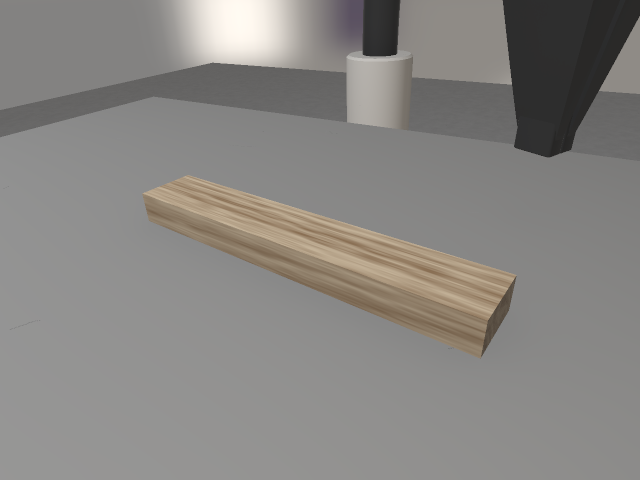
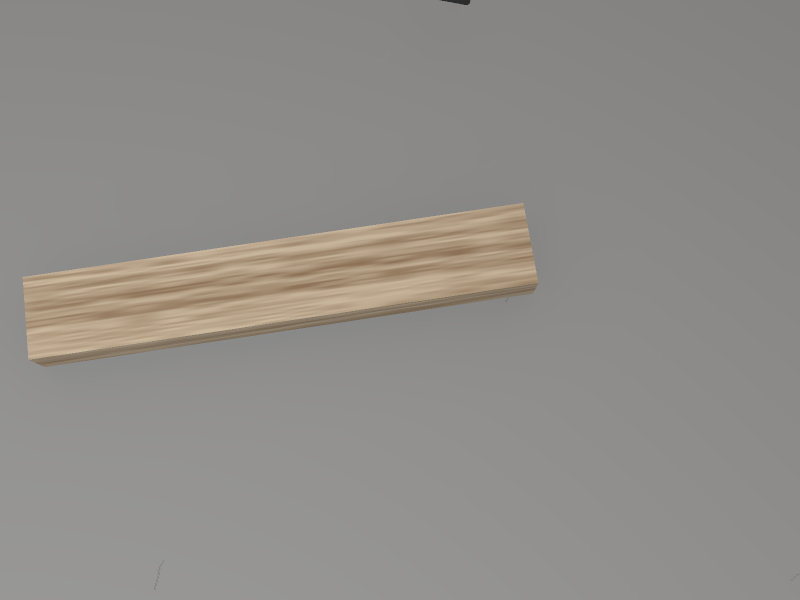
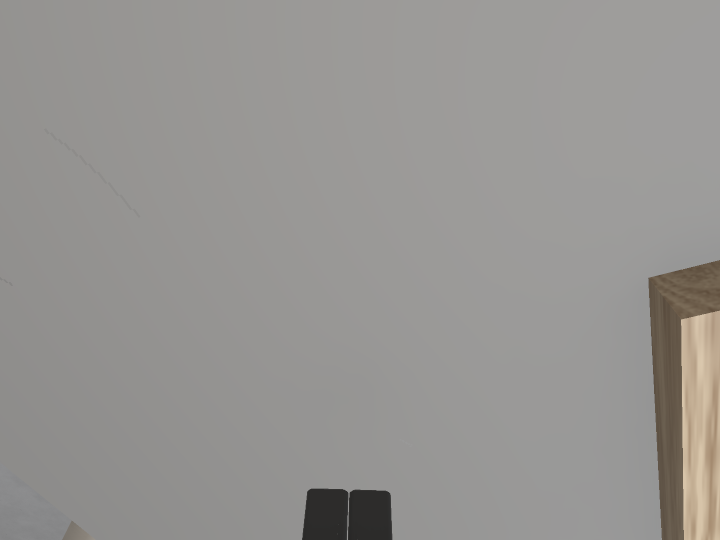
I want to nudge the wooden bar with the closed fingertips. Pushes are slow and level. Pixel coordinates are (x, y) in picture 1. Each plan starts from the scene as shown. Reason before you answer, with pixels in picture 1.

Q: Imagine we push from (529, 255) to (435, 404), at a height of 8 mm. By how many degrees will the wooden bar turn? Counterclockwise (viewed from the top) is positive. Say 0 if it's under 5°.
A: Center of mass: (295, 242)
Looking along the push, its line passes 89 mm left of the center of mass.
Pushing on the left turns it clockwise.
Answer: -32

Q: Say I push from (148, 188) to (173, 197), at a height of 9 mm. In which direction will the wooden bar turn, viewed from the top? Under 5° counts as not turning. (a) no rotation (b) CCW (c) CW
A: Center of mass: (295, 242)
The line of the push goes through the center of mass.
That leaves almost no lever to turn it.
Answer: a

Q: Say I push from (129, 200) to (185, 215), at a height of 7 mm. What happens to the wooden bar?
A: Center of mass: (295, 242)
Looking along the push, its line passes 1 mm left of the center of mass.
That leaves almost no lever to turn it.
Answer: It slides along with almost no turn.
